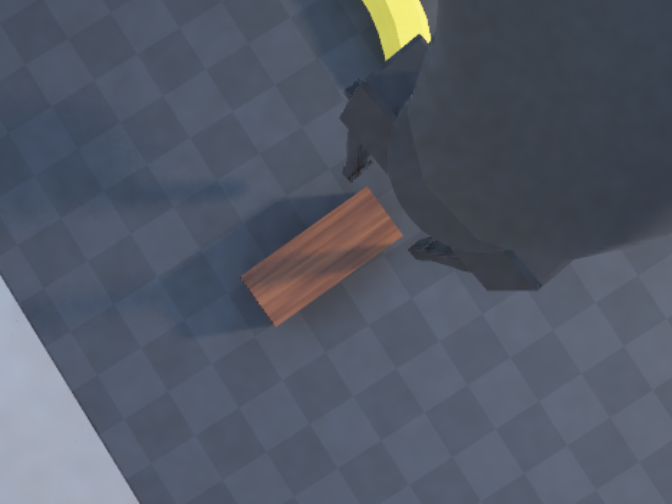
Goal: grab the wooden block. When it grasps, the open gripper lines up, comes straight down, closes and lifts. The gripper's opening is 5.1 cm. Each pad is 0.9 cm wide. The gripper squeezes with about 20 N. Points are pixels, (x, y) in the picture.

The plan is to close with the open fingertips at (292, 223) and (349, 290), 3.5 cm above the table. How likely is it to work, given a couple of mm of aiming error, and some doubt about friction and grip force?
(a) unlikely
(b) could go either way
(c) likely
a
